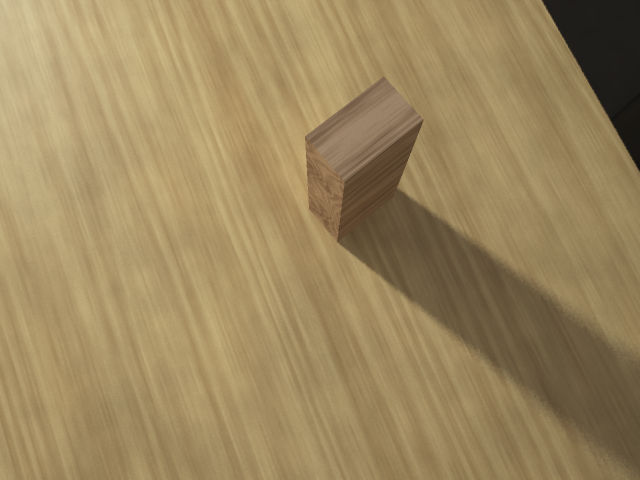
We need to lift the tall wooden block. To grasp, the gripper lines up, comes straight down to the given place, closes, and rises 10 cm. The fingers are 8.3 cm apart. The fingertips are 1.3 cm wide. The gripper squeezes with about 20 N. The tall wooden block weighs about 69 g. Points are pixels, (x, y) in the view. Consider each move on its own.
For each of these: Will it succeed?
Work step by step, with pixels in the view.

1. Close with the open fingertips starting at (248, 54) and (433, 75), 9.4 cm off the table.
Way in: clear.
Between the pads: nothing. They close 0.3 cm to the side of it.
Answer: No

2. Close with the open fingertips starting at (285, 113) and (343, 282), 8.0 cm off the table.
Way in: clear.
The fingers overlap it by 2.5 cm from their tips.
They only catch its edge, so the first finger pushes it aside.
Answer: No

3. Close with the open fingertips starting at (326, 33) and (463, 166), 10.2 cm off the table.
Way in: clear.
The fingers overlap it by 0.3 cm from their tips.
Width at the pads: 2.5 cm
Once gripped, the pads press on it head-on.
Weight: about 69 g
Center of mass: (356, 171), 1.8 cm horizontally from the middle of where it's gripped
The pads can hold that.
Answer: Yes

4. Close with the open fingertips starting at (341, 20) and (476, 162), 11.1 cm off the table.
Way in: clear.
Between the pads: nothing. They close 0.5 cm short of it.
Answer: No

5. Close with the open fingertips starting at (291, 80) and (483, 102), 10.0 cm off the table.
Way in: clear.
The fingers overlap it by 0.6 cm from their tips.
They meet a corner or a slope.
That's too steep for friction to hold.
Answer: No

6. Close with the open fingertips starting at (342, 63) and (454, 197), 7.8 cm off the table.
Way in: clear.
The fingers overlap it by 2.8 cm from their tips.
Width at the pads: 2.5 cm
Once gripped, the pads press on it head-on.
Weight: about 69 g
Center of mass: (356, 171), 2.0 cm horizontally from the middle of where it's gripped
The pads can hold that.
Answer: Yes

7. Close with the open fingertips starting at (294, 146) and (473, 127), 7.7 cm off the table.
Way in: clear.
The fingers overlap it by 2.8 cm from their tips.
They meet a corner or a slope.
That's too steep for friction to hold.
Answer: No

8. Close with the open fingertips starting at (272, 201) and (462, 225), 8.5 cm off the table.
Way in: clear.
The fingers overlap it by 2.0 cm from their tips.
They only catch its edge, so the first finger pushes it aside.
Answer: No
